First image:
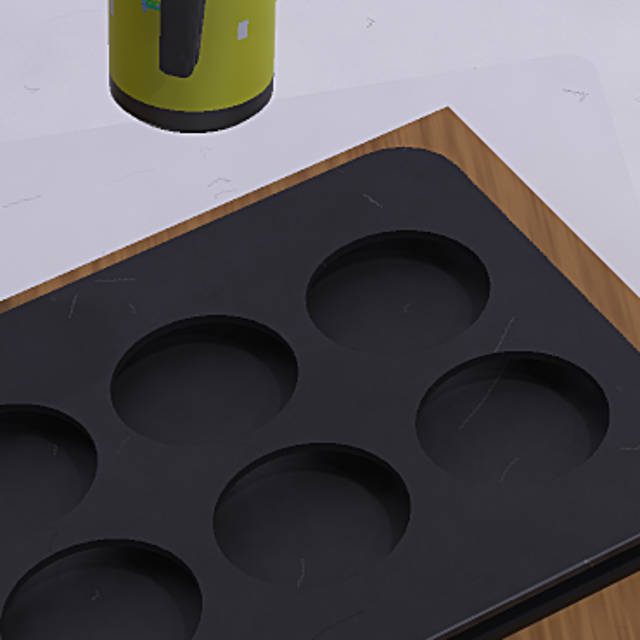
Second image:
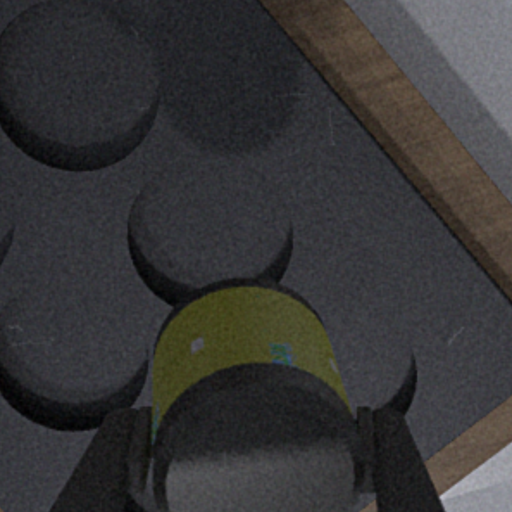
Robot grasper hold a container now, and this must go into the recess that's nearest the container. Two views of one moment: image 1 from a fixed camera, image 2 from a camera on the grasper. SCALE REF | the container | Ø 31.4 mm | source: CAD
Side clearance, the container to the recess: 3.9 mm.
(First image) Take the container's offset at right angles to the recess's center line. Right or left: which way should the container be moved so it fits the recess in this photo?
left
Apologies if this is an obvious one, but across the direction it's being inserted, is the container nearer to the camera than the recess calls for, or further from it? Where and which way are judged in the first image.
further
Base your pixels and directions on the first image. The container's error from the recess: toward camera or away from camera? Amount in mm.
Away from camera, 9.4 mm.
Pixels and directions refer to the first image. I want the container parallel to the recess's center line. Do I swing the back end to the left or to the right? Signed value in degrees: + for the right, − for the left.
-9
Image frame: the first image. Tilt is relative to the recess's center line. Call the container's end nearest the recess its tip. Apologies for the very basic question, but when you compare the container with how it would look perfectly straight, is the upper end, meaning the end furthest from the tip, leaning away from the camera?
Yes
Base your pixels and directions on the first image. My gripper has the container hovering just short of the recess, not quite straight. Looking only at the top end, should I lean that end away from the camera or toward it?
Toward the camera.
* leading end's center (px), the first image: (191, 94)
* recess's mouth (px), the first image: (204, 379)
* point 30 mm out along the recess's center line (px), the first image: (183, 270)
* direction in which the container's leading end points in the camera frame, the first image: [-0.06, 0.76, 0.65]
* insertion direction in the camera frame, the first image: [0.09, 0.68, 0.73]
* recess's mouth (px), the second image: (210, 237)
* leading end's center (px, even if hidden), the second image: (241, 353)
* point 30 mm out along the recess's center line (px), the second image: (197, 274)
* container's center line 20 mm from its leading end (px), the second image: (250, 410)
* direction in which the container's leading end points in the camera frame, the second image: [-0.13, -0.39, 0.91]
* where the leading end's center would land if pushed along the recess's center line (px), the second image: (259, 254)
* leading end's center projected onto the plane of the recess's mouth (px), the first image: (235, 342)
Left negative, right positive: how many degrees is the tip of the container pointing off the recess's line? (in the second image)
-9°
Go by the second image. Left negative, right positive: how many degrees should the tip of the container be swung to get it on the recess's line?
9°
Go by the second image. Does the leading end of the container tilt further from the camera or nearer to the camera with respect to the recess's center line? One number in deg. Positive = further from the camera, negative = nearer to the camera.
-5
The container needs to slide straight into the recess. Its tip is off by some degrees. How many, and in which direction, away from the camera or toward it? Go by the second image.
5 degrees, toward the camera.
